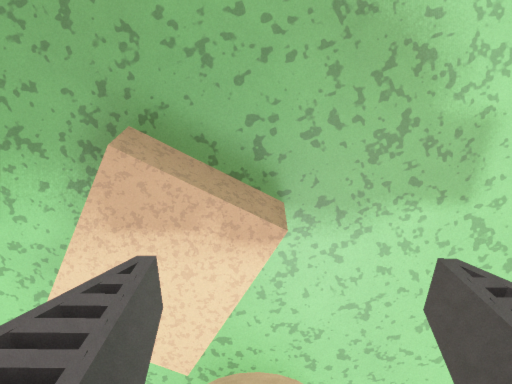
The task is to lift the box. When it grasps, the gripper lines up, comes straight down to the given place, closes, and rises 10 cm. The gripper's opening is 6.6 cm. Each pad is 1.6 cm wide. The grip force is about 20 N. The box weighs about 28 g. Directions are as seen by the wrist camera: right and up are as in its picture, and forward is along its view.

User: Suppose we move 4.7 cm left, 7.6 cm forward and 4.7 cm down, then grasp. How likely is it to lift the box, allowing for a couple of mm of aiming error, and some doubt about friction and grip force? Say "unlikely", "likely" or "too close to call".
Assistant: unlikely

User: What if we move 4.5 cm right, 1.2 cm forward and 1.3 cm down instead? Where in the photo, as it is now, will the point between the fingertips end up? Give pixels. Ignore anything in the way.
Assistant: [452, 318]

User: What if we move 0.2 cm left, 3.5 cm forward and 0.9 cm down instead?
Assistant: [277, 285]

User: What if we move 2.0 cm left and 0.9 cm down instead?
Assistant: [212, 321]
